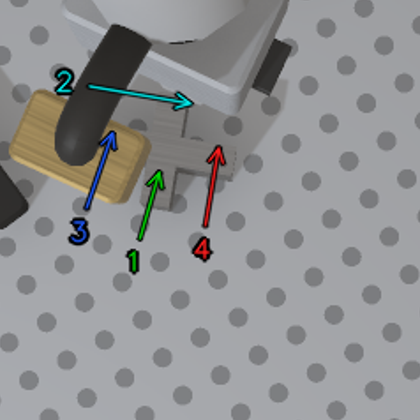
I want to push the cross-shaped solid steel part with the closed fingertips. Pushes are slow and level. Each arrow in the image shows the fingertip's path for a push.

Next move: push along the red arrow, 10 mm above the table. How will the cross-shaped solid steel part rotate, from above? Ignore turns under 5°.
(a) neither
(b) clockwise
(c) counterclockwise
c
